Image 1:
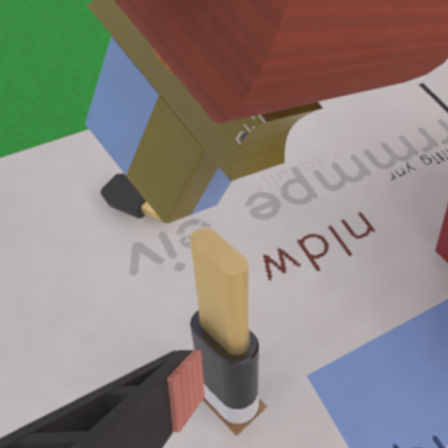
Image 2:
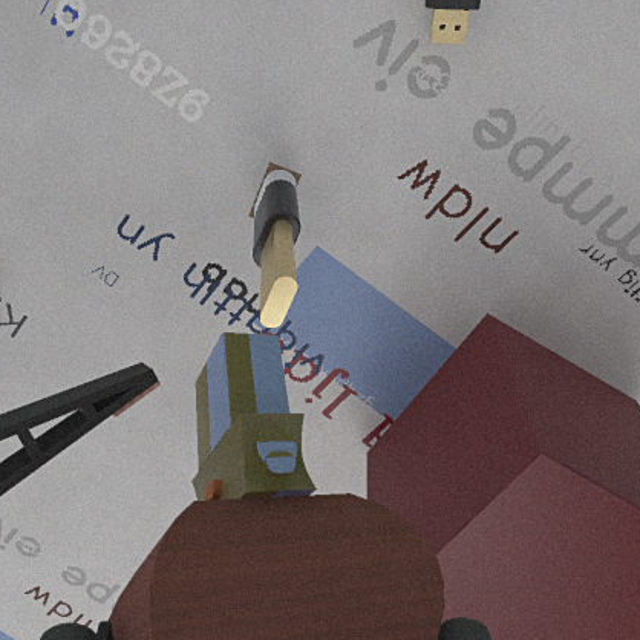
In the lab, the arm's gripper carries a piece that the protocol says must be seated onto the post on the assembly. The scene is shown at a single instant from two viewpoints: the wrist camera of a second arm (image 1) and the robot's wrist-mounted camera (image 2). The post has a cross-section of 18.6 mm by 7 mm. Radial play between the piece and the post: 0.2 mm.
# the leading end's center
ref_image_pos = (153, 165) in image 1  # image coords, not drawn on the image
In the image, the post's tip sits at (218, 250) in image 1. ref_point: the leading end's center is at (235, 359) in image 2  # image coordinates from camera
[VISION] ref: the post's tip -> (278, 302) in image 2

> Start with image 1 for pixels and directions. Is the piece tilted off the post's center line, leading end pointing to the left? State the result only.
Yes

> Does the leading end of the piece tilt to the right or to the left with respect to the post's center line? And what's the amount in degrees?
23° left

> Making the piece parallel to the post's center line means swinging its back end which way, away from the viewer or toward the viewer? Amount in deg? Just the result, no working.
9° away

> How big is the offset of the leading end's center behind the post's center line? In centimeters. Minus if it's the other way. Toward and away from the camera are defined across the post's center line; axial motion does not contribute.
-0.49

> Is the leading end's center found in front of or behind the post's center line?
In front
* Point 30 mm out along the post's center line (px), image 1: (212, 153)
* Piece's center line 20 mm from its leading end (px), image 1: (188, 89)
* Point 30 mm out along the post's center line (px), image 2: (280, 374)
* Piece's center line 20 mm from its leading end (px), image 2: (242, 447)
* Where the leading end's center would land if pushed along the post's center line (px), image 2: (241, 285)
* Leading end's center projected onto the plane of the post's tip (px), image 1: (172, 270)
